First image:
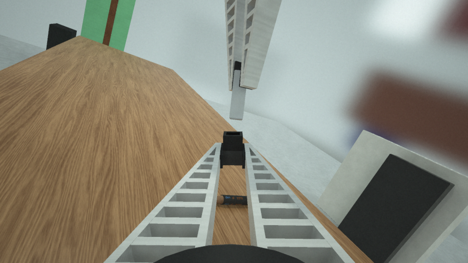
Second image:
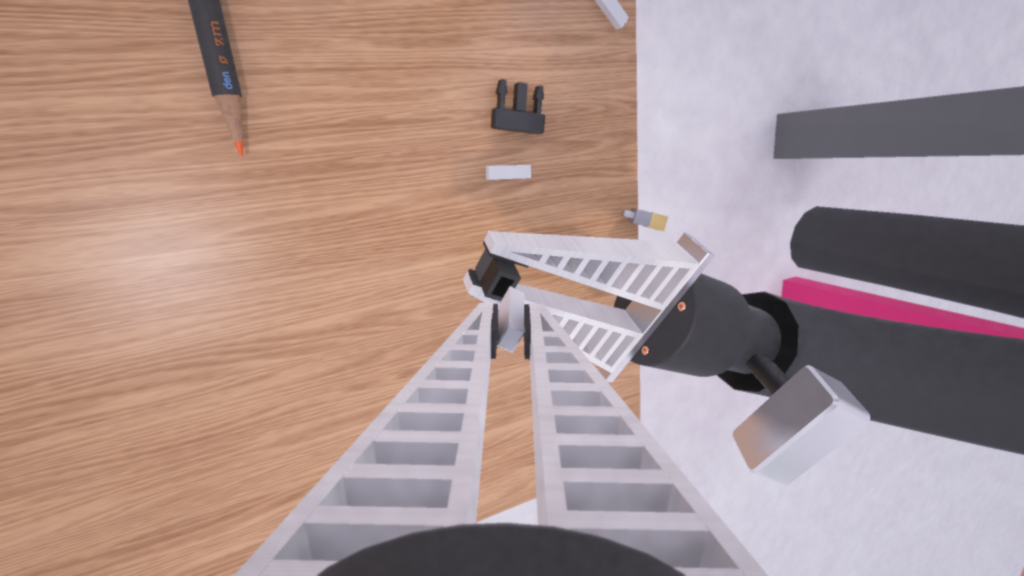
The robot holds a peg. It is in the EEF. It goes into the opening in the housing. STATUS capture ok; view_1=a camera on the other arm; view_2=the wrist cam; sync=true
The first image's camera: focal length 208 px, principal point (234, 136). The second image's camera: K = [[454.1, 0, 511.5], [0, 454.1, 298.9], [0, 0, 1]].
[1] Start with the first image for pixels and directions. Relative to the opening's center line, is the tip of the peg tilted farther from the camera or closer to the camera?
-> Closer

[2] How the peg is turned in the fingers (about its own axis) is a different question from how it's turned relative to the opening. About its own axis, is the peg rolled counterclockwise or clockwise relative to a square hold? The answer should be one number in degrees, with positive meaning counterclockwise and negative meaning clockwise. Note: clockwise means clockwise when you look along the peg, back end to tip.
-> -27

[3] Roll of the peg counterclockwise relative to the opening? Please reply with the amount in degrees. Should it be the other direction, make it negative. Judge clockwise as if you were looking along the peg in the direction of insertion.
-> -2

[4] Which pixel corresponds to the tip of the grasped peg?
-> (235, 119)

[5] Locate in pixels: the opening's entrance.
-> (233, 133)

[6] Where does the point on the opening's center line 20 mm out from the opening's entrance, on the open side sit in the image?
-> (233, 107)

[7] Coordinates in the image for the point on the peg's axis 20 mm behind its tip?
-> (238, 92)

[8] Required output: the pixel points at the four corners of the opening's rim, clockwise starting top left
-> (226, 132), (239, 132), (239, 135), (226, 134)

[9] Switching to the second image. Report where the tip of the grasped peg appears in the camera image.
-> (511, 298)

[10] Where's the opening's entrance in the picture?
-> (502, 287)

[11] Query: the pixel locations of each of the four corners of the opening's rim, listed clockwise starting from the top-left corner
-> (501, 276), (515, 280), (504, 298), (491, 294)

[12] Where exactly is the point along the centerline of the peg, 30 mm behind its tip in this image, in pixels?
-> (510, 331)

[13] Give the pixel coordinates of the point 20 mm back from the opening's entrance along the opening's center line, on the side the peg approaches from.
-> (514, 315)

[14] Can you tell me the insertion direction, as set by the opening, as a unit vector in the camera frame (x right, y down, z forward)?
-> [-0.25, -0.59, 0.77]

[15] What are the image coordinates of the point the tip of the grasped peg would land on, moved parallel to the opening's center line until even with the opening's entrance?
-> (505, 284)

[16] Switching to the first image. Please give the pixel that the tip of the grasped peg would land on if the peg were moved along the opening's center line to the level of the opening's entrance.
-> (235, 133)

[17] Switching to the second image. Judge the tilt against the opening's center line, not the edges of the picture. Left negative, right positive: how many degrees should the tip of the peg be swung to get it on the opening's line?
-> -9°

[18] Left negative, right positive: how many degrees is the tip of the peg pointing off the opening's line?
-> 9°
